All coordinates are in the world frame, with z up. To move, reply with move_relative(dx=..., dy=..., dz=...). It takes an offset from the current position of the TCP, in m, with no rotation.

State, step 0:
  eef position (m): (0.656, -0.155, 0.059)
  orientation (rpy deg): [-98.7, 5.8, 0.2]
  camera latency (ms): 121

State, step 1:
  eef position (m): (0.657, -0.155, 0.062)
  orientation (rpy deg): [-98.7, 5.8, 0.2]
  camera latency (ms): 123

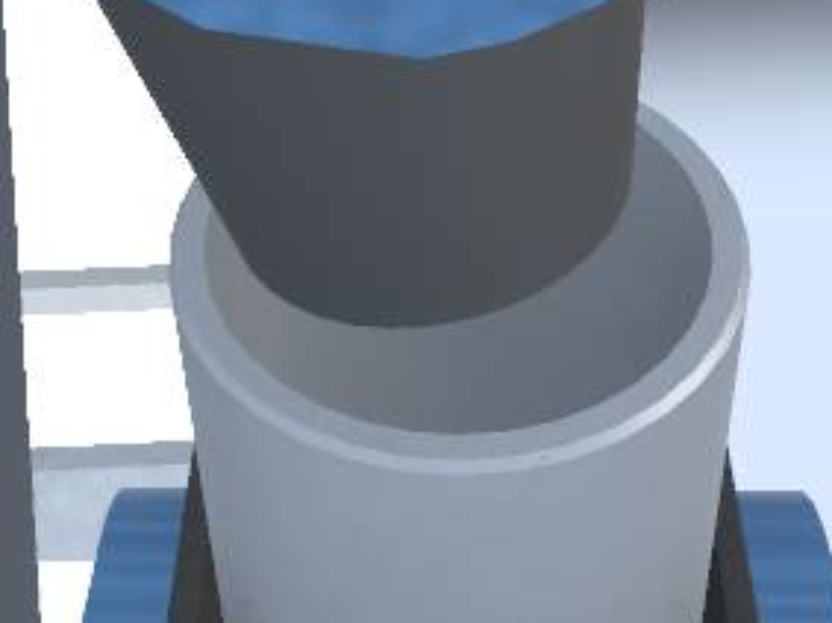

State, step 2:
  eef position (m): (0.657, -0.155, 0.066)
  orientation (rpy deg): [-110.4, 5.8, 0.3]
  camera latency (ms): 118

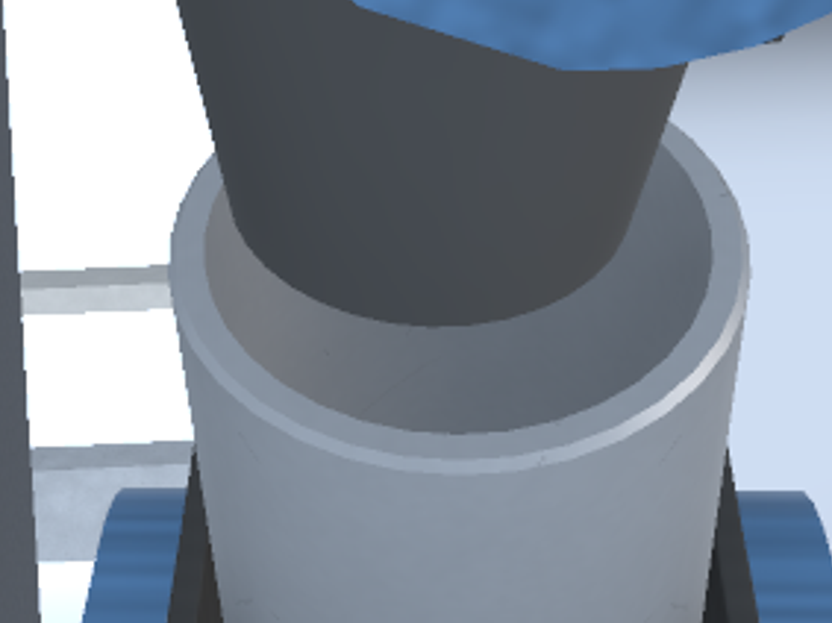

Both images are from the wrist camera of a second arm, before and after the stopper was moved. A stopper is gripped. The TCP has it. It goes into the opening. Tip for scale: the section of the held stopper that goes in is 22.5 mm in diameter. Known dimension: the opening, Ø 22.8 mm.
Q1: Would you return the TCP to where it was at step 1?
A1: move_relative(dx=0.000, dy=0.000, dz=-0.004)
